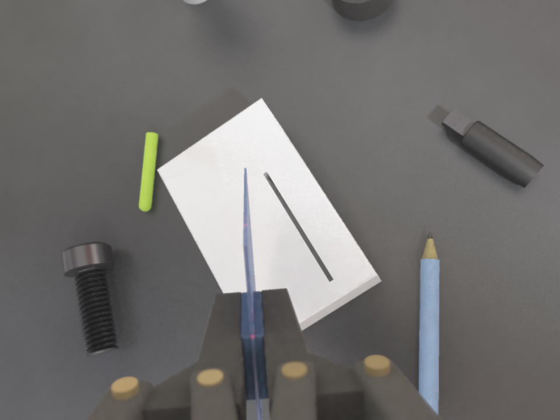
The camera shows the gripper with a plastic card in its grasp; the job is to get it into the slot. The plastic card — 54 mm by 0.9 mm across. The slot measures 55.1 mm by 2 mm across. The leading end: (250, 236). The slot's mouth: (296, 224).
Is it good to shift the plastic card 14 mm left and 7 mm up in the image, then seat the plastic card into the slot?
Not yet. That move goes the wrong way. Tilt the plastic card's rear end 16 degrees left and 27 degrees up in the image, pivoting on its leading end. Twist it 30 degrees counterclockwise, as seen from its rear end. Move the plastic card 14 mm right and 7 mm up in the image. Then guide it straight in.
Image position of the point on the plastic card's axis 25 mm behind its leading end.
(251, 259)
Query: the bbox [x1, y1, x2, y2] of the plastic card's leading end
[244, 171, 256, 297]
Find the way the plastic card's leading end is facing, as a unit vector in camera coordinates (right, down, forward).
[-0.07, -0.27, 0.96]
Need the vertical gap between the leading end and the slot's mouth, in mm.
20
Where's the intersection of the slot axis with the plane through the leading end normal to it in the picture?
(285, 215)
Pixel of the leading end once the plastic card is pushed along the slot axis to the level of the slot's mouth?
(264, 243)
